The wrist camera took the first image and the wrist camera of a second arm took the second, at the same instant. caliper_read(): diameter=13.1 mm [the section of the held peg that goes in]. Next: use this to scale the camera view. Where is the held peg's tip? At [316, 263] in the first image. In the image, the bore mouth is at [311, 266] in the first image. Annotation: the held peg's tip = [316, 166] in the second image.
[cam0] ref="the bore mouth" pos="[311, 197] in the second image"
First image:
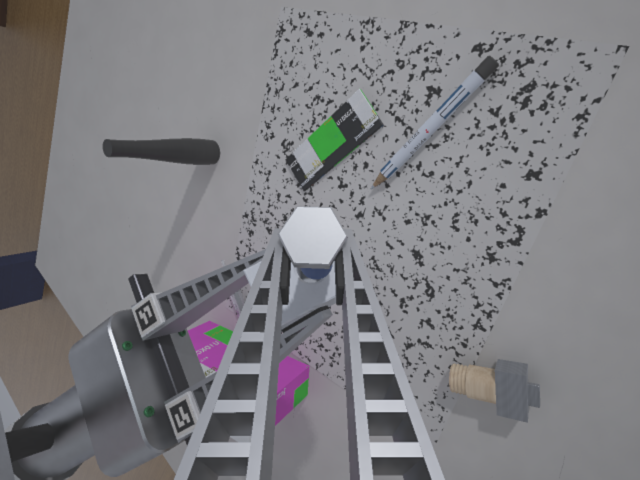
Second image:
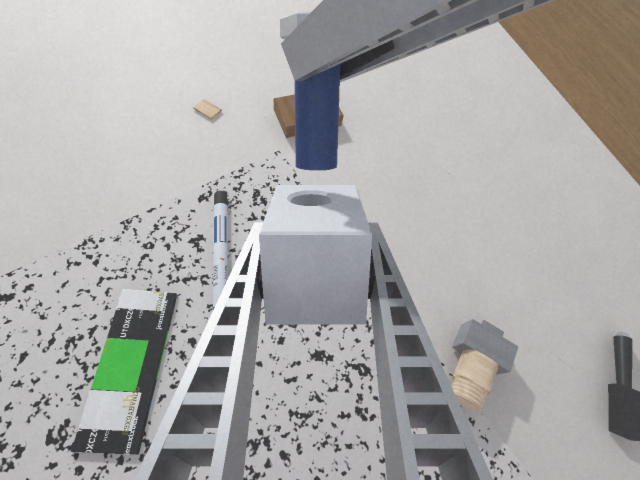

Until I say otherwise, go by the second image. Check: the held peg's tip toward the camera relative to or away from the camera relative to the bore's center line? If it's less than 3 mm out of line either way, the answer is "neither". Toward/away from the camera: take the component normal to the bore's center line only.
neither

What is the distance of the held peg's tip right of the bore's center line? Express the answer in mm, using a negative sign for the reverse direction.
1.7

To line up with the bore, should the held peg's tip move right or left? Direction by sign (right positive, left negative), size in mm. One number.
-1.7

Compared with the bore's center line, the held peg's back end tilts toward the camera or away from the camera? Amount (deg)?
2.2 degrees away

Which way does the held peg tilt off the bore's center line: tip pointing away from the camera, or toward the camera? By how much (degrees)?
2.2 degrees toward
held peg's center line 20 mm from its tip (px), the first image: [314, 251]
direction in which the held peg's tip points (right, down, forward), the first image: [0.02, 0.29, 0.96]
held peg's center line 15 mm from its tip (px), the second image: [316, 116]
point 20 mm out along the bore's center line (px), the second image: [310, 133]
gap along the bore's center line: 9.7 mm
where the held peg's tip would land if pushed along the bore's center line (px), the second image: [316, 195]
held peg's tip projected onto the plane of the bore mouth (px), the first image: [317, 267]

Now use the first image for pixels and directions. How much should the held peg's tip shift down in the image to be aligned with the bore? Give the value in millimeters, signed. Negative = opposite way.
-0.5
